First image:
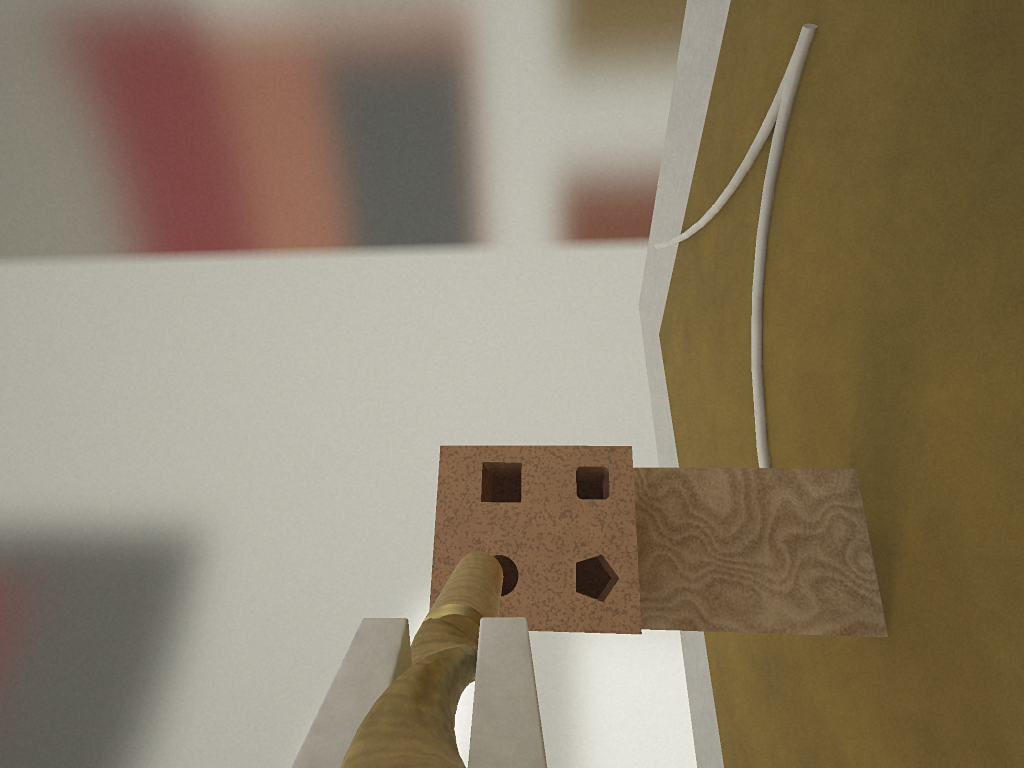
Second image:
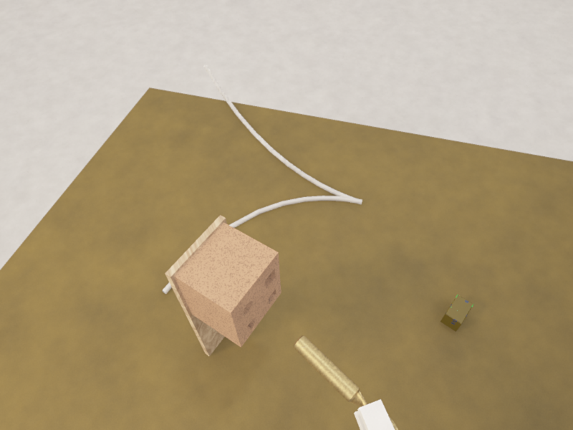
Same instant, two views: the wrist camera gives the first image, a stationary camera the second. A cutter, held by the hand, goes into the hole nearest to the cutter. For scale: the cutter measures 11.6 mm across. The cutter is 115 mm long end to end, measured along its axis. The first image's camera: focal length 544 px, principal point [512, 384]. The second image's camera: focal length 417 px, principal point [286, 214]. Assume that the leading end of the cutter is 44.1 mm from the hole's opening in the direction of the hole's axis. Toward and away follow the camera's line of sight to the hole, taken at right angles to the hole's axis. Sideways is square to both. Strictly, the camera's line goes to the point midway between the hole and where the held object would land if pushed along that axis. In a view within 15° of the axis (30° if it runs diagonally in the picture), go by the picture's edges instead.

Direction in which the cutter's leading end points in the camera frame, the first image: [0.01, 0.15, 0.99]
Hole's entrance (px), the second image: [247, 308]
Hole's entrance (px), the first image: [498, 575]
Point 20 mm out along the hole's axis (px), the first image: [491, 575]
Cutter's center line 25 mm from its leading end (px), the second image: [324, 366]
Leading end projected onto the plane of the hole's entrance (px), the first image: [498, 576]
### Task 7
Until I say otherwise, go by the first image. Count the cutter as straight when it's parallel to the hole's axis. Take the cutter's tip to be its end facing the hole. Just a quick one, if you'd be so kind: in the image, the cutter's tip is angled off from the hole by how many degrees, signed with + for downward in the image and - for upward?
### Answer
-11°
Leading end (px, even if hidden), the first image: [479, 575]
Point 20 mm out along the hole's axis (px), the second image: [269, 322]
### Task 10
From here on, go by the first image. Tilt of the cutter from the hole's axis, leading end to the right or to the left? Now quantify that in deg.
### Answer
4 deg left
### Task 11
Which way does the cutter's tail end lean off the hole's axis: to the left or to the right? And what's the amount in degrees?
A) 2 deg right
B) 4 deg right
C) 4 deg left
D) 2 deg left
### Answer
B
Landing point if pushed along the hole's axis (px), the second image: [247, 308]
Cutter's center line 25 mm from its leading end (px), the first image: [470, 601]
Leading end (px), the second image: [297, 340]
